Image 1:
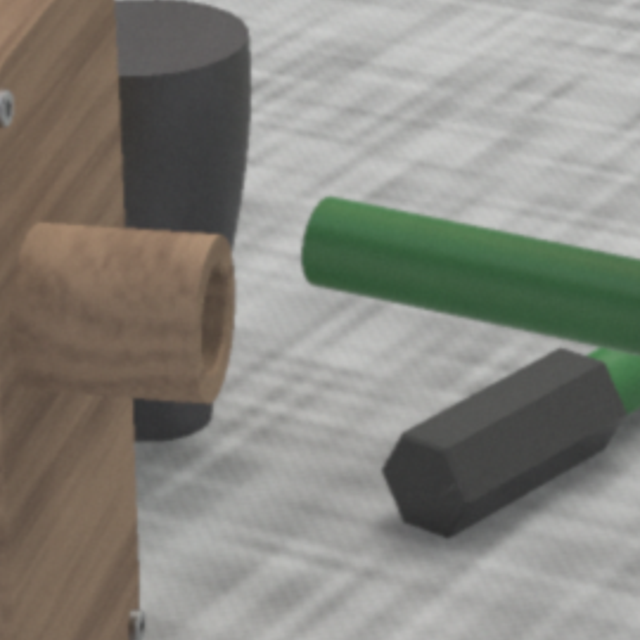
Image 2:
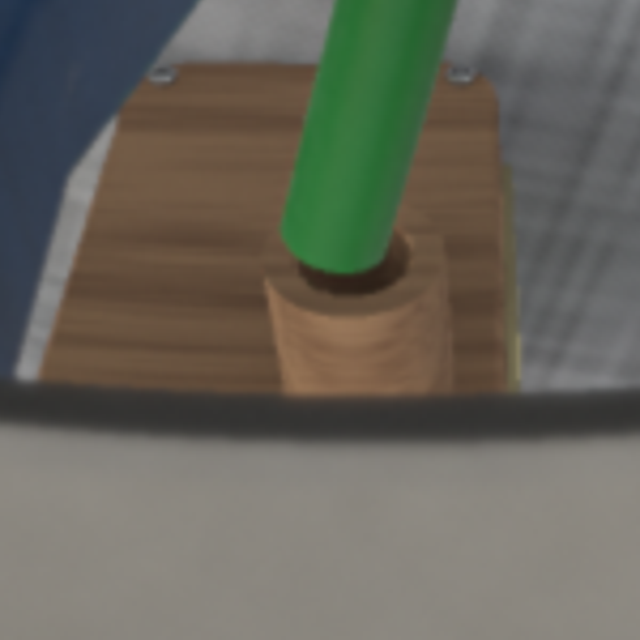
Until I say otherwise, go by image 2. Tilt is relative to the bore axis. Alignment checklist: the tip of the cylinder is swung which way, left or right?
left
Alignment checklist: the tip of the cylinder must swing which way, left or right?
right
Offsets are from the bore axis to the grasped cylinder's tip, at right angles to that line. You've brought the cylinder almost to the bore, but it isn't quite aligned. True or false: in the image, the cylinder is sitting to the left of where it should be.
True
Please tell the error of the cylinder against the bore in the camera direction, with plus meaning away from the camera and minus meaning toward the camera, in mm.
-10.9 mm
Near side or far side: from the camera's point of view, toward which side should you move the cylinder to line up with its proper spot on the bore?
Far side
